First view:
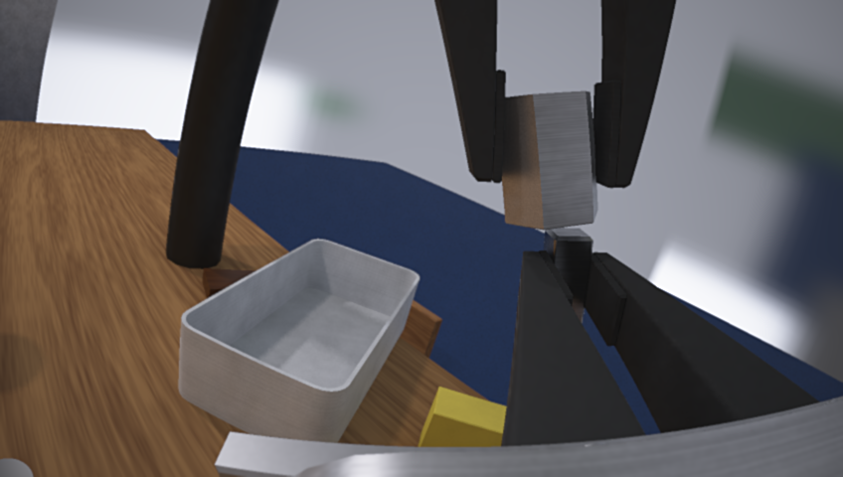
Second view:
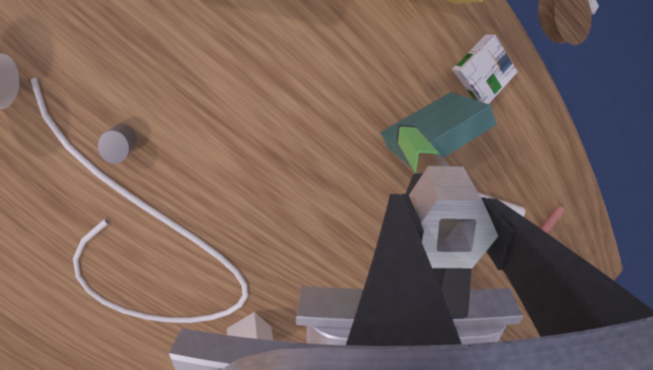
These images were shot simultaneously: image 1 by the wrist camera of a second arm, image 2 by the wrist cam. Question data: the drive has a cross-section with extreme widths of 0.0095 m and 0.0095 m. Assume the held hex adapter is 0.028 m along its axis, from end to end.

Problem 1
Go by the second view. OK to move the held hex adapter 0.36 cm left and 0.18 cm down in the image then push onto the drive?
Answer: Not yet. That move goes the wrong way. Tilt the held hex adapter's rear end 8.0 degrees right, pivoting on its leading end. Roll it 4.7 degrees clockwise, as seen from its rear end. Shift the held hex adapter 0.36 cm right and 0.18 cm down in the image. Then guide it straight on.
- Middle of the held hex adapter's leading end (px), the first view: (553, 217)
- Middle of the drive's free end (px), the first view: (569, 231)
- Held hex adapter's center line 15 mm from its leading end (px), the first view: (549, 152)
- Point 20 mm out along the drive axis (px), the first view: (575, 145)
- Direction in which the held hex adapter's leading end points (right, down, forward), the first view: [0.12, 0.96, 0.26]
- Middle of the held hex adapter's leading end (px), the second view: (443, 195)
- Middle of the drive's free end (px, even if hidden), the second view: (450, 196)
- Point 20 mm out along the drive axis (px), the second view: (468, 223)
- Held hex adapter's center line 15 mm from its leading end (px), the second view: (449, 214)
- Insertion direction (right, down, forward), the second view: [0.04, -0.36, 0.93]
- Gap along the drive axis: 0.30 cm
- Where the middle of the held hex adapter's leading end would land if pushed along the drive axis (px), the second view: (441, 191)
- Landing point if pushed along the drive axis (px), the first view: (552, 229)

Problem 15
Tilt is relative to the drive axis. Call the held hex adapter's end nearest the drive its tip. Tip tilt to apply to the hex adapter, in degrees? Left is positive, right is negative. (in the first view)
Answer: +7.7°
